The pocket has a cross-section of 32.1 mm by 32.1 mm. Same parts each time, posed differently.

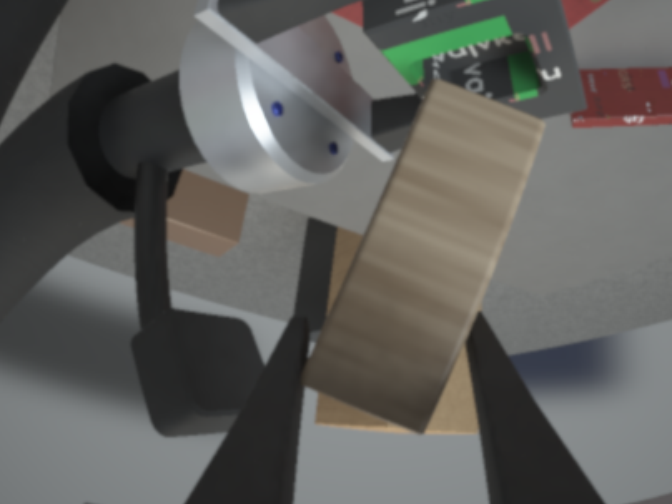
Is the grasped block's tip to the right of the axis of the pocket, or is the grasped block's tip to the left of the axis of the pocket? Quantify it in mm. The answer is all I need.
2.0 mm left
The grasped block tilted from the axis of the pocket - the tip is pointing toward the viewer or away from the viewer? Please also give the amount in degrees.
1° toward
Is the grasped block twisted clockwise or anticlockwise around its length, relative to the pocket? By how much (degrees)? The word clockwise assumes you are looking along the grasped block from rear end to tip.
26° clockwise
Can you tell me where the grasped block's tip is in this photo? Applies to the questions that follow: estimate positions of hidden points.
(481, 120)

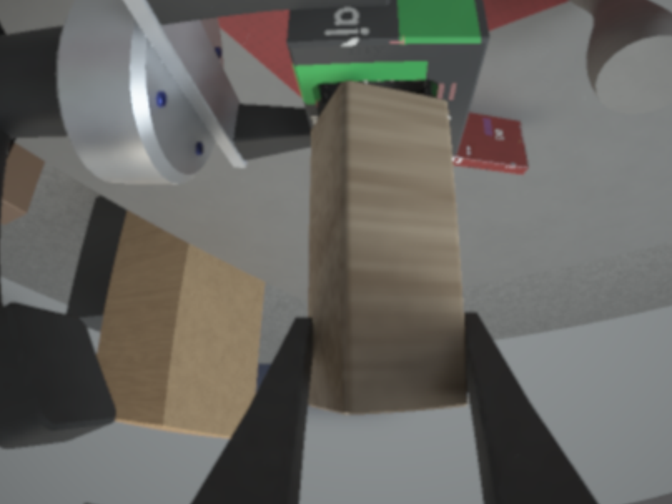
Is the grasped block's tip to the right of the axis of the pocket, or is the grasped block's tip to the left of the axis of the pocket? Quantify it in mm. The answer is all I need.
0.1 mm left
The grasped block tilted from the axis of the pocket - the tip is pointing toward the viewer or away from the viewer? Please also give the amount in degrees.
0°
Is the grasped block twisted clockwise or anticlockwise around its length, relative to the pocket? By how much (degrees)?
24° clockwise
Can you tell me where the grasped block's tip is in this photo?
(376, 115)

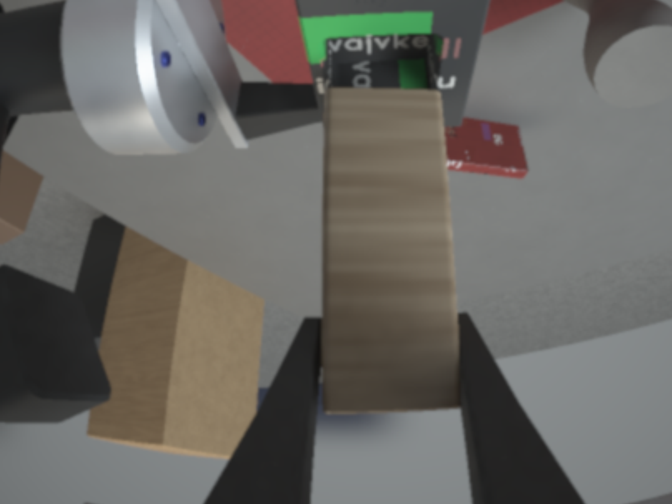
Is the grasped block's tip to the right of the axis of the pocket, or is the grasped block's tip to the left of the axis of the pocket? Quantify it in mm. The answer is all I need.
1.6 mm left
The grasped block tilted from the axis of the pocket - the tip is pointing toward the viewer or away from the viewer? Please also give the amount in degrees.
3° toward
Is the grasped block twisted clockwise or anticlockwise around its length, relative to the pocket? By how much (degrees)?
6° clockwise
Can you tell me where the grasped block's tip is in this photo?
(378, 115)
